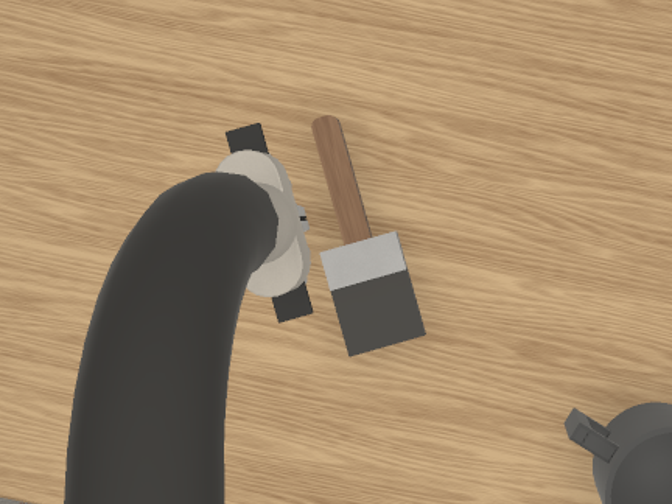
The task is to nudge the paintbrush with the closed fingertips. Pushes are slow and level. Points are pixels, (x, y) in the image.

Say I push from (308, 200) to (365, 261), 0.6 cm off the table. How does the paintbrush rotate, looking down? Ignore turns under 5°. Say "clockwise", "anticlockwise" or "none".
none
